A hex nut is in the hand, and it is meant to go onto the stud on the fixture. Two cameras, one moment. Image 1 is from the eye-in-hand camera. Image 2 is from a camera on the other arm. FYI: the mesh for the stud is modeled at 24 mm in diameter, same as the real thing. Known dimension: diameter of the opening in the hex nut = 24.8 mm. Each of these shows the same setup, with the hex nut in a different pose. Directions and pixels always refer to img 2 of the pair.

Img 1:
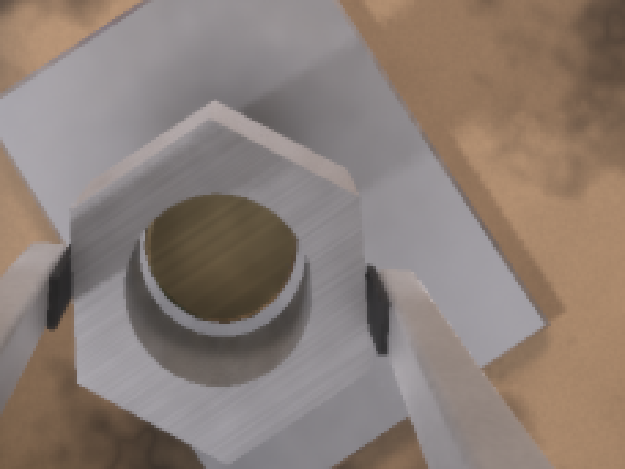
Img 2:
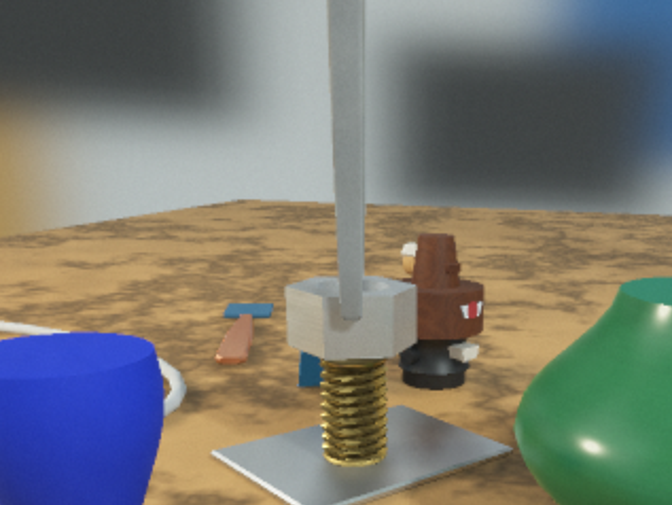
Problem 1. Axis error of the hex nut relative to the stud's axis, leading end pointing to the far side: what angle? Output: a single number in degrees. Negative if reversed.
0
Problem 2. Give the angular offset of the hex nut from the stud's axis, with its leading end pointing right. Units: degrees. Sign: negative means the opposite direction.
0
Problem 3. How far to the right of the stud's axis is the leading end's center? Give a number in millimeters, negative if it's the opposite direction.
-0.1
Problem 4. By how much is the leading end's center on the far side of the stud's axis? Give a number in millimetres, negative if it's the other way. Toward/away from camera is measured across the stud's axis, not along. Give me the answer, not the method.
0.2
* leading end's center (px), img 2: (353, 344)

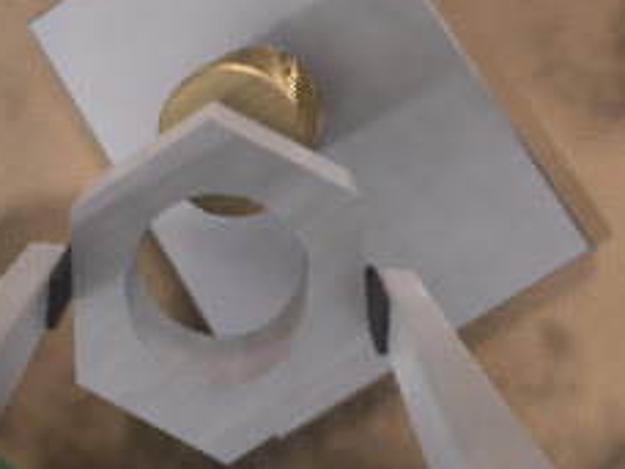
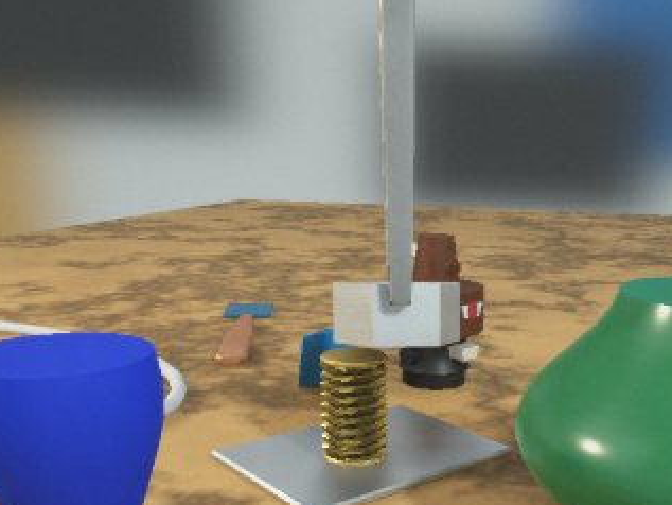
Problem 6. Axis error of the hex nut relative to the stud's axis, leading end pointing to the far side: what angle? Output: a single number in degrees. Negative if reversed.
-8
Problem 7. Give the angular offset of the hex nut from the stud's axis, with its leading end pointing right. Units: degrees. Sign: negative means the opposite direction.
1
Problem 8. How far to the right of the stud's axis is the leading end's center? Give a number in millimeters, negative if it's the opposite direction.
15.5
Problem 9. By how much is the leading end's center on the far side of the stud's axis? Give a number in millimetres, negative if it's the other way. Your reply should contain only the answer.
0.6
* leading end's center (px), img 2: (398, 341)

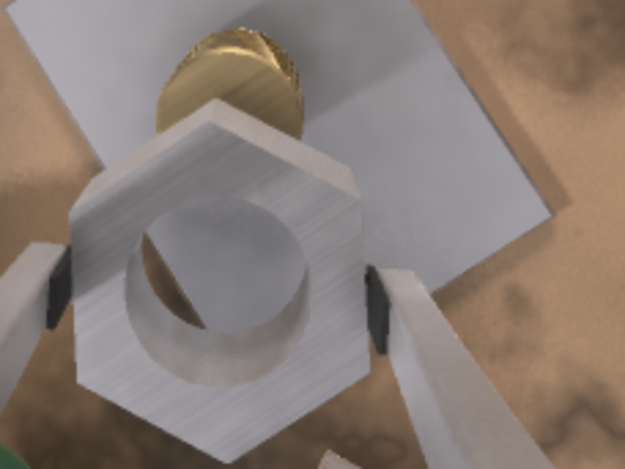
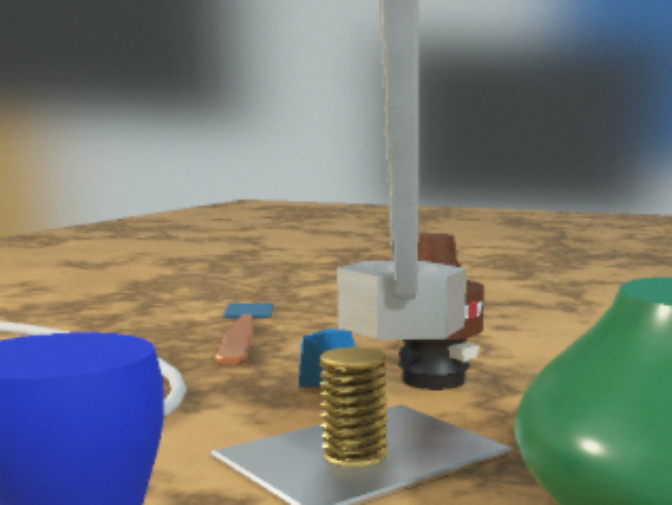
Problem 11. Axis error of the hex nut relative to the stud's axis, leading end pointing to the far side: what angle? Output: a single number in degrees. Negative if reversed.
-1
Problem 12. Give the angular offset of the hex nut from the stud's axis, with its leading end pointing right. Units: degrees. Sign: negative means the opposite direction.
0
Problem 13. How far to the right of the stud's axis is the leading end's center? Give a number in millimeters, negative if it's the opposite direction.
17.0
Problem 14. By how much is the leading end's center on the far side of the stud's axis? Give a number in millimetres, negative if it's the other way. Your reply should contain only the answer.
0.9
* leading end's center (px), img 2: (402, 327)
